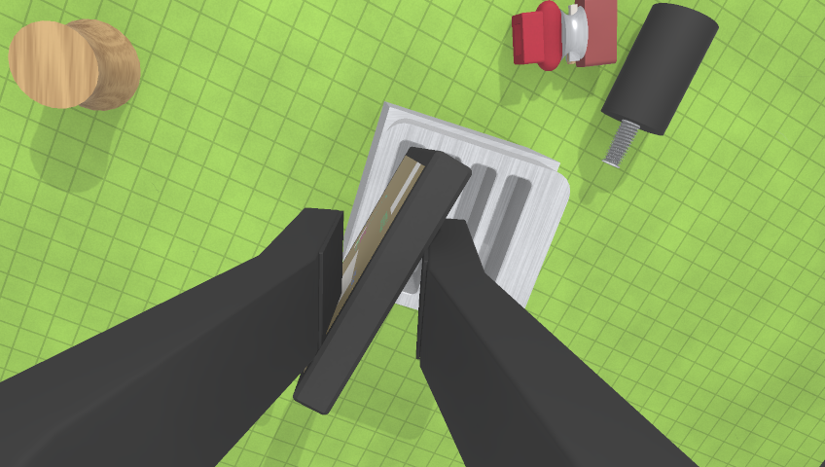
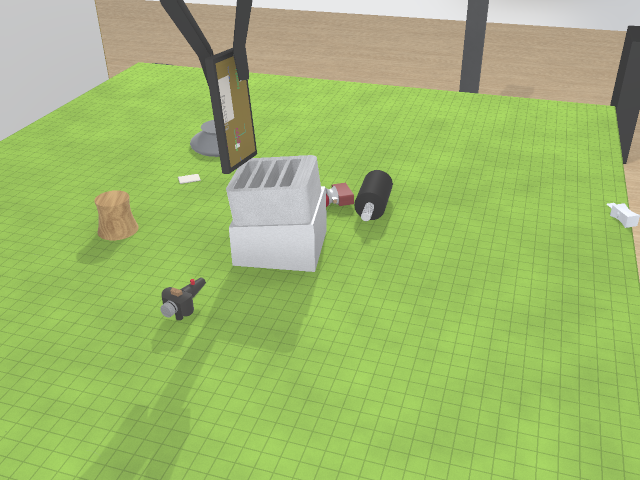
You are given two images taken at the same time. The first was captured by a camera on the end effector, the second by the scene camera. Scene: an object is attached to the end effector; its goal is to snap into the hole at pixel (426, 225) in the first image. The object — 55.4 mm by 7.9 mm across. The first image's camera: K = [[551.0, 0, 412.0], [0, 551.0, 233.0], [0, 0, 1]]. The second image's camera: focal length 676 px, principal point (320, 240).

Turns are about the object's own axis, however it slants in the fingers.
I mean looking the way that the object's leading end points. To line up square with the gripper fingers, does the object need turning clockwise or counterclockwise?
Counterclockwise
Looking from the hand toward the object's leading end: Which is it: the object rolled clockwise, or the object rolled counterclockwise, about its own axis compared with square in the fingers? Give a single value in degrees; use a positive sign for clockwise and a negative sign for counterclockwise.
26
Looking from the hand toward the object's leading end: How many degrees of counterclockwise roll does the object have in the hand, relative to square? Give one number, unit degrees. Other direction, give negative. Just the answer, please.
-26
